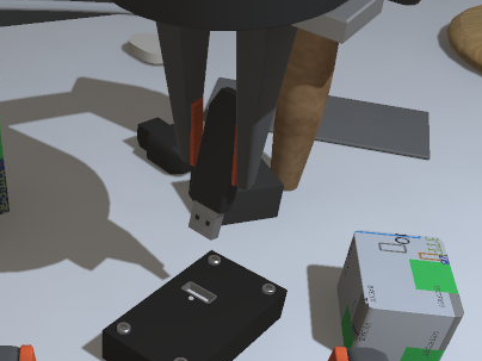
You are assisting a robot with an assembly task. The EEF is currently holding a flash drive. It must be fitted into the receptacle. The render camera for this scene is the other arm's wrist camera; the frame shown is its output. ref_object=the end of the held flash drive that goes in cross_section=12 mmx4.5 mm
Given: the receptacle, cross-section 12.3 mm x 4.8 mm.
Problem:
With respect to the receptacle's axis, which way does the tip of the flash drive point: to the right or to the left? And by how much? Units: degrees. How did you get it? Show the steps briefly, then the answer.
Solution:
Tip at x=202, y=232
30 mm back along its center line: x=221, y=156
If it were straight, that would be at x=212, y=160
The difference has a component of 8.8 px to the right
At about 2.82 px/mm, that's 8.8 / 2.82 = 3.1 mm
Its top leans asin(3.1 / 30) = 6° that way, so its tip points to the left
=> Left, 6°

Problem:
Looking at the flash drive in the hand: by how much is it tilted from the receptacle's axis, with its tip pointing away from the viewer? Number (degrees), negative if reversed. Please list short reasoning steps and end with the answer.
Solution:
If it were straight, the flash drive would be seen about 55° from end-on
It's seen about 64° from end-on
Its top leans 64 - 55 = 9° away from the viewer, so its tip points toward the viewer
=> -9

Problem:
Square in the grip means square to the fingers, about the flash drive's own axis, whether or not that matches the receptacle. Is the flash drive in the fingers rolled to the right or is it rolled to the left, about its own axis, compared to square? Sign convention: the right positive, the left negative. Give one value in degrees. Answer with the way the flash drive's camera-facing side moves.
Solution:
-5

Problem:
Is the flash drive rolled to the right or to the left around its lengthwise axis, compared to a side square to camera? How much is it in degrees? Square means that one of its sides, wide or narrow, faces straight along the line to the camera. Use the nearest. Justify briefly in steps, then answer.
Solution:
Across its tip, its midline runs from x=191, y=225 to x=214, y=239
Square to the camera, that would run from x=187, y=228 to x=218, y=236
So it's rolled about 34° to the left
=> Left, 34°

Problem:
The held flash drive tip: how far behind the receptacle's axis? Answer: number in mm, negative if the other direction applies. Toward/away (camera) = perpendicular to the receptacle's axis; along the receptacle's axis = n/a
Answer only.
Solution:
+16.7

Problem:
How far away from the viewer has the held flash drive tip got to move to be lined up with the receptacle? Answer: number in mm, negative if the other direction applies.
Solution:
-16.7

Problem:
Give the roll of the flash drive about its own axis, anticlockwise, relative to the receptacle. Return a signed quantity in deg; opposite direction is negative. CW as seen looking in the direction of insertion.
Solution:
-5

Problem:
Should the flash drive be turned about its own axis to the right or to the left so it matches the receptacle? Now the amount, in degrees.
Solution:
Right, 5°

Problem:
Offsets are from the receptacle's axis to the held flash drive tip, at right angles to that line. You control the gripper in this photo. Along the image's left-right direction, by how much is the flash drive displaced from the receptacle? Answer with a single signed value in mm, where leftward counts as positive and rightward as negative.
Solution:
+1.6 mm

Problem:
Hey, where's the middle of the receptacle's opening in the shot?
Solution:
x=199, y=292

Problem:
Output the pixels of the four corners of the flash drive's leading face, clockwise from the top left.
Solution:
x=187, y=227, x=195, y=224, x=218, y=238, x=210, y=240

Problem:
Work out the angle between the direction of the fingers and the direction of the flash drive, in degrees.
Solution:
18°

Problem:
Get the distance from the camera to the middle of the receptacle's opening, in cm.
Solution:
27.6 cm

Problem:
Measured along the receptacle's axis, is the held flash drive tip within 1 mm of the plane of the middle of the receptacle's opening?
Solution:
No

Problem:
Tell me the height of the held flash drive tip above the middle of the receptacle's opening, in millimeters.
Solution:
15.7 mm

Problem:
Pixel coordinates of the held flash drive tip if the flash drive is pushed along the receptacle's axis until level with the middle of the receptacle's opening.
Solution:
x=198, y=265
